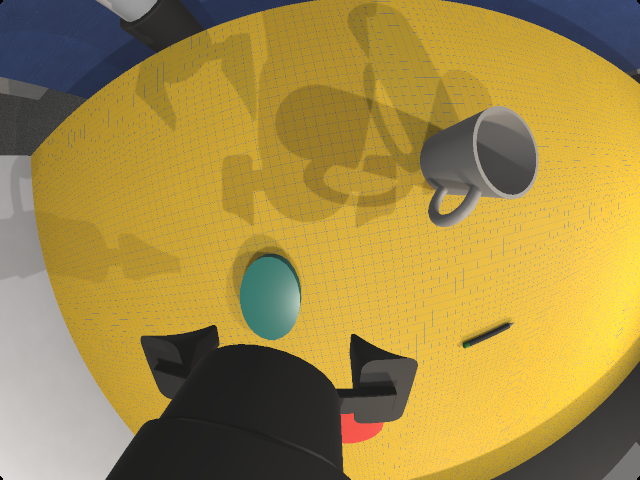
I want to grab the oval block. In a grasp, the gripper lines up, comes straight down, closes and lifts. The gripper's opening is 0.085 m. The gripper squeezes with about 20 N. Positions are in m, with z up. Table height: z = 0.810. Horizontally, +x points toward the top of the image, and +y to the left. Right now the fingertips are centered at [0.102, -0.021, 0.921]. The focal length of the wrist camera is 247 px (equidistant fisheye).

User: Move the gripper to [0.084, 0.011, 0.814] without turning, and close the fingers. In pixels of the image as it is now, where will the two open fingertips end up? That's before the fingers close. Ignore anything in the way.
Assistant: [232, 294] and [309, 298]

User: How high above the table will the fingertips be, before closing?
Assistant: 0.004 m

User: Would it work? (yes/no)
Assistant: yes
